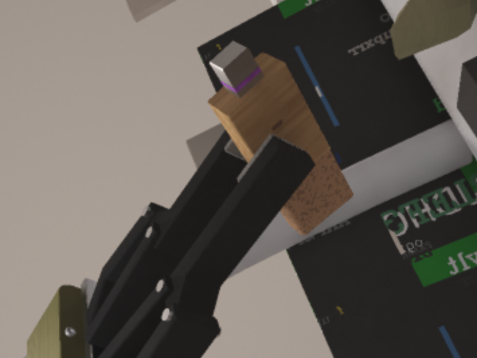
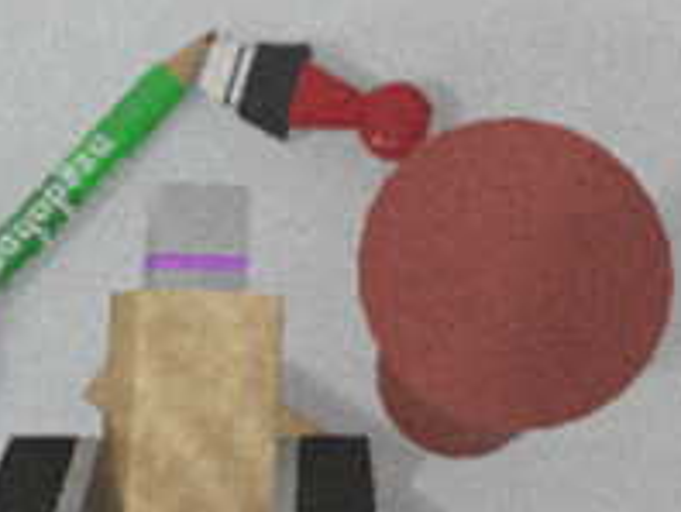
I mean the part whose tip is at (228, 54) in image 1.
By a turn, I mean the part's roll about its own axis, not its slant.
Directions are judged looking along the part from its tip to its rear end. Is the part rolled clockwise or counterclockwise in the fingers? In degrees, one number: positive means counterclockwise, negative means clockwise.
15

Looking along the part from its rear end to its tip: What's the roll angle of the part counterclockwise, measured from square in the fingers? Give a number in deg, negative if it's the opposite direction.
-15
